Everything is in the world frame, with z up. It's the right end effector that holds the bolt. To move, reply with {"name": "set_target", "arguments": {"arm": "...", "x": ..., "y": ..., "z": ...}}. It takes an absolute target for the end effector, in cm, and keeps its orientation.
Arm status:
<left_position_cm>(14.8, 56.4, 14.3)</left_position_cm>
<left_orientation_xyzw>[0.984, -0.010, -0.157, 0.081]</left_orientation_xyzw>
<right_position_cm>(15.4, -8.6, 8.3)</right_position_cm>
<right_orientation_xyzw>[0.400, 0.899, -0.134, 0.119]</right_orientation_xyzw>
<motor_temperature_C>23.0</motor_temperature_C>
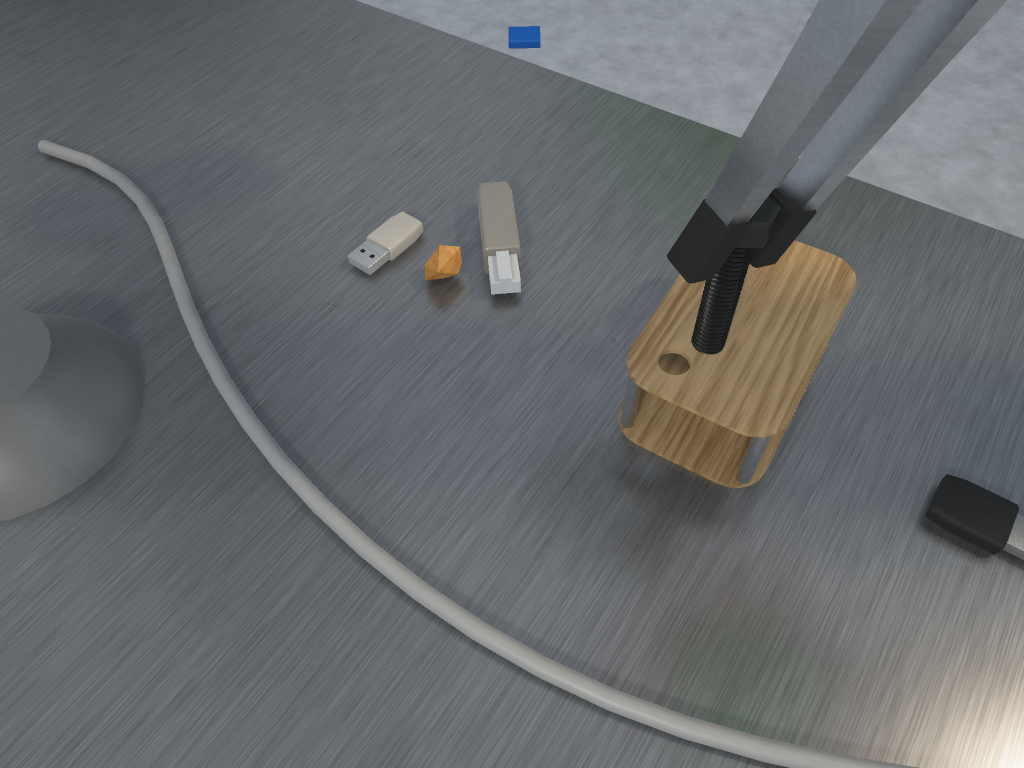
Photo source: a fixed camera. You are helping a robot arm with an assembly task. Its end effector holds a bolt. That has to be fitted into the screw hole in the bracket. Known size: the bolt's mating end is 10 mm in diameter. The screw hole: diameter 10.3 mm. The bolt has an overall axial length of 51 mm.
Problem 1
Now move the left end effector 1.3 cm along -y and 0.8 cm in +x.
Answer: {"name": "set_target", "arguments": {"arm": "left", "x": 15.6, "y": 55.1, "z": 14.3}}
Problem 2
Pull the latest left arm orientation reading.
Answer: [0.984, -0.010, -0.157, 0.081]
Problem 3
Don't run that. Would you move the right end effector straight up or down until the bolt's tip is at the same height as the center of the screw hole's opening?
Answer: {"name": "set_target", "arguments": {"arm": "right", "x": 15.4, "y": -8.6, "z": 6.7}}
